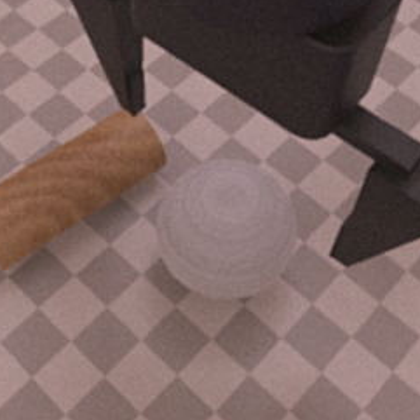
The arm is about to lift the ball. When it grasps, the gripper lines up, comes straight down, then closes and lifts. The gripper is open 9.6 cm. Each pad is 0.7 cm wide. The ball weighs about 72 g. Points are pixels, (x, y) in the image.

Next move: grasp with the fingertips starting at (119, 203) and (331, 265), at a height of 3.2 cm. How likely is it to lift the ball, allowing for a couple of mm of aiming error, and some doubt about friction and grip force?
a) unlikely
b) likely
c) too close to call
b
